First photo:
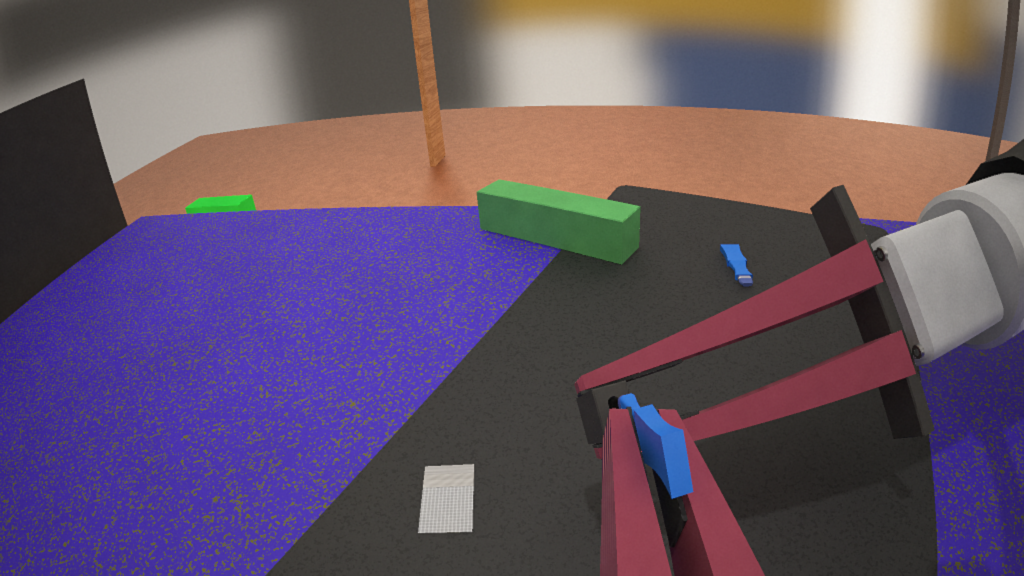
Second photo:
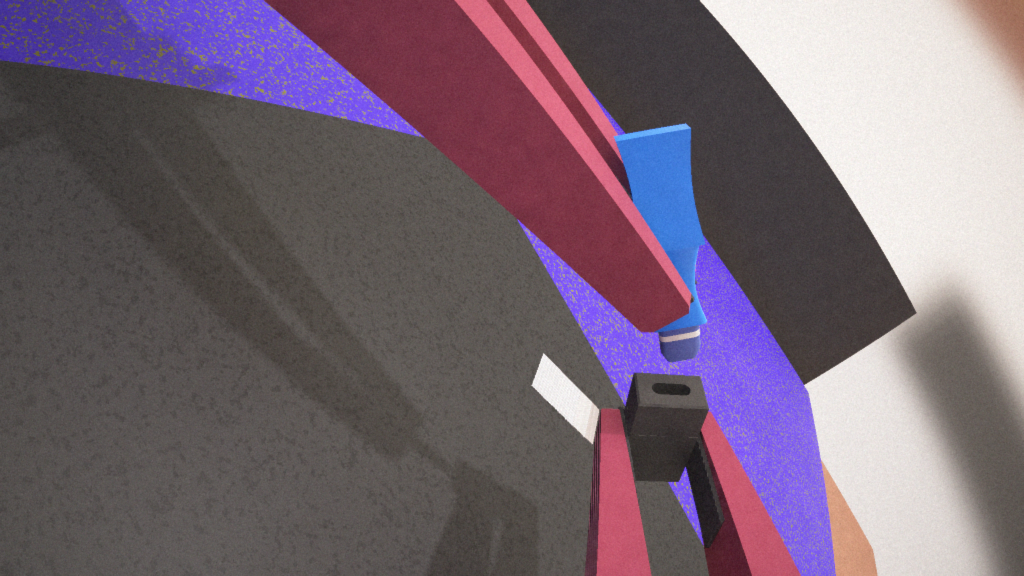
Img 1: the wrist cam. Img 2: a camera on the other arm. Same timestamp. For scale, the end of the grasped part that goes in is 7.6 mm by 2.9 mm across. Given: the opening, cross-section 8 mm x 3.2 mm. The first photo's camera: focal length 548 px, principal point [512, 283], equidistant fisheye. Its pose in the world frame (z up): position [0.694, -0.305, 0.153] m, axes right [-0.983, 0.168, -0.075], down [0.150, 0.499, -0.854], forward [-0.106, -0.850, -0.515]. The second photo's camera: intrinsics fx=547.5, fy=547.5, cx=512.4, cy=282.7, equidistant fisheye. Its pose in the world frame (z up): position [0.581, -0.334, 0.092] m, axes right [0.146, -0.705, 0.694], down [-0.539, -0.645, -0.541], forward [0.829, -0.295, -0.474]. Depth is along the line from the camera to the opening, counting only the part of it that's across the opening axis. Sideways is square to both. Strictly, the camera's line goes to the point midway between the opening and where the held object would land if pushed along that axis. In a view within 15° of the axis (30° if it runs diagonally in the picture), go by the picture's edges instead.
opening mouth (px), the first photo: [616, 411]
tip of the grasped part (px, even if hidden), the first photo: [623, 408]
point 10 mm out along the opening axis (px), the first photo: [626, 407]
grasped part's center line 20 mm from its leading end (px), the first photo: [644, 430]
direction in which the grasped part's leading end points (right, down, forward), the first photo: [-0.02, -0.01, 1.00]
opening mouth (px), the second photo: [671, 389]
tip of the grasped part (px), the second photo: [681, 357]
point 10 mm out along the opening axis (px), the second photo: [683, 350]
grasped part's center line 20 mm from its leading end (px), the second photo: [670, 261]
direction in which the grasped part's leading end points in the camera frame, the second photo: [0.24, 0.88, 0.42]
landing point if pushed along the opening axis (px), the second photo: [671, 388]
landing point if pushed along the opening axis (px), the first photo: [615, 410]

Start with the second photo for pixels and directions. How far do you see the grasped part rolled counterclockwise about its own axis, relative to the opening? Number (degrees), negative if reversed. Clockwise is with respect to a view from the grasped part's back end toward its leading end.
0.0

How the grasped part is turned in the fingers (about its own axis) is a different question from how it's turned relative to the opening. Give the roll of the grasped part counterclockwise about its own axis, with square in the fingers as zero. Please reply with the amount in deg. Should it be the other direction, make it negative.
+16.2

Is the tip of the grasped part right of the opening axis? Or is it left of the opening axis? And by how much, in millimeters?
0.0 mm

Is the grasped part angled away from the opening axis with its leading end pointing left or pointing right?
right

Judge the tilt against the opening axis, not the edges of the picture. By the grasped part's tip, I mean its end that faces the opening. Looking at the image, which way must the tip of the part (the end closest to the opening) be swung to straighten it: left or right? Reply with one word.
left

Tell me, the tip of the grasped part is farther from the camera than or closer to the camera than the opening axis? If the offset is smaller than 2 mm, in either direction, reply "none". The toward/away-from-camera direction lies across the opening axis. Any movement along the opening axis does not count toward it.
none
